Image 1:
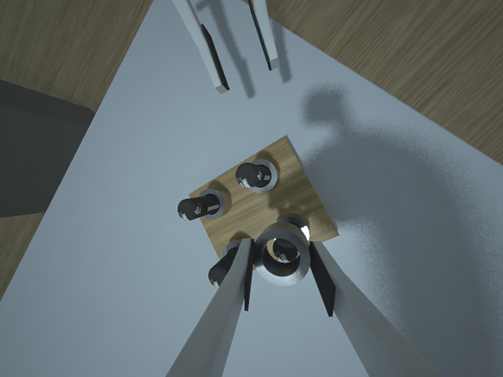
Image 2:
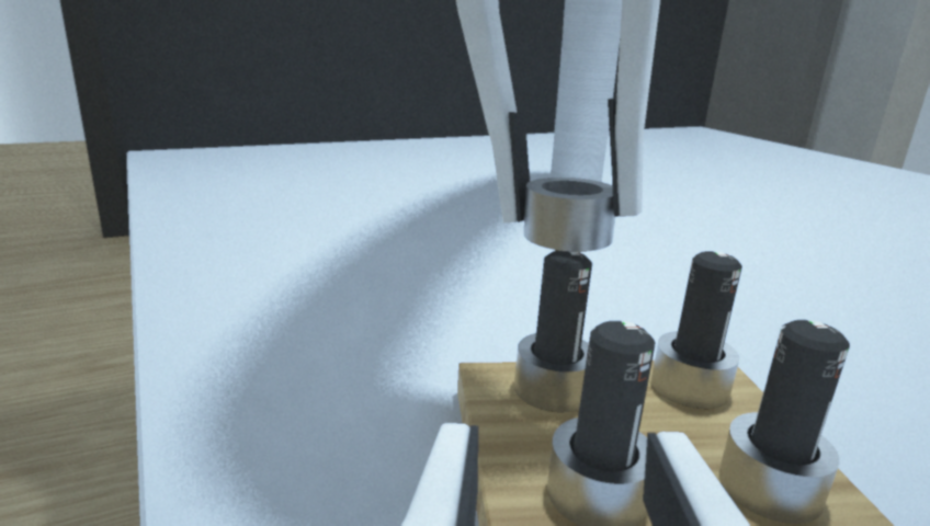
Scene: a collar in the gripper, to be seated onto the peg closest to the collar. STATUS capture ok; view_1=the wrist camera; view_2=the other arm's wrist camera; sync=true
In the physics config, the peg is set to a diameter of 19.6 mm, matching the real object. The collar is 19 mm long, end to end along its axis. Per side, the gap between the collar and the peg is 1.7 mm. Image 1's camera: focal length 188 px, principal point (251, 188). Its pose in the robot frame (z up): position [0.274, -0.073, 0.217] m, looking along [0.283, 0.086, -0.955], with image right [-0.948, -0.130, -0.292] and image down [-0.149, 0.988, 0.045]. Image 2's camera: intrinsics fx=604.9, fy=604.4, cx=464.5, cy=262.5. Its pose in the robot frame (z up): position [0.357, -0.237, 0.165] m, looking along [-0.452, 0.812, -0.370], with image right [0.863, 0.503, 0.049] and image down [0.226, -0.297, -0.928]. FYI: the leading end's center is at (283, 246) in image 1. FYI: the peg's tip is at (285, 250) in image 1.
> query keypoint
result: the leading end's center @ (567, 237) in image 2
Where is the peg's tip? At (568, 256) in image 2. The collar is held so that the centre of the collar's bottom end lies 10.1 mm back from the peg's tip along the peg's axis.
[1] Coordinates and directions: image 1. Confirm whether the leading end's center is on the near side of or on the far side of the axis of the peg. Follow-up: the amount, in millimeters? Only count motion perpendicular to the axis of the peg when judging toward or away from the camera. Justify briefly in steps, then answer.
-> Image 1: leading end at (283, 246), peg at (285, 250)
Image 2: leading end at (567, 237), peg at (568, 256)
Let g be the gap along the axis, d the offset away from image 1's camera, and s the offset to the right in image 1
s ≈ -2.1 mm
In image 1 it looks -2.0 mm out along the axis: 0.37 g + 0.93 d + 0.02 s = -2.0
In image 2 it looks 7.3 mm out along the axis: 0.94 g + 0.3 d + 0.17 s = 7.3
Solving: g = 10.1 mm, d = -6.1 mm
So: Near side, 6.1 mm
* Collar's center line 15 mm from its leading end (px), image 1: (280, 254)
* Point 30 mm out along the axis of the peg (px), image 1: (278, 268)
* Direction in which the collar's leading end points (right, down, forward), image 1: [0.27, -0.05, 0.96]
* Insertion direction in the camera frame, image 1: [0.29, -0.04, 0.96]
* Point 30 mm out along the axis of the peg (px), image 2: (577, 183)
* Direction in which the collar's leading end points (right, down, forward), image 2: [-0.02, 0.93, 0.36]
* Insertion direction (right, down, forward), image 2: [-0.05, 0.93, 0.37]
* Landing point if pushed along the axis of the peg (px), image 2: (564, 261)
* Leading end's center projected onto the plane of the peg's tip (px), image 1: (285, 241)
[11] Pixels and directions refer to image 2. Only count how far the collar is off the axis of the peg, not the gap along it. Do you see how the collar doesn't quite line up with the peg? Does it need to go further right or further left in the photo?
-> It needs to go further right.
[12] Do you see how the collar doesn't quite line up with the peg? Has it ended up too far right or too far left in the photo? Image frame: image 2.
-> It's ended up too far left.
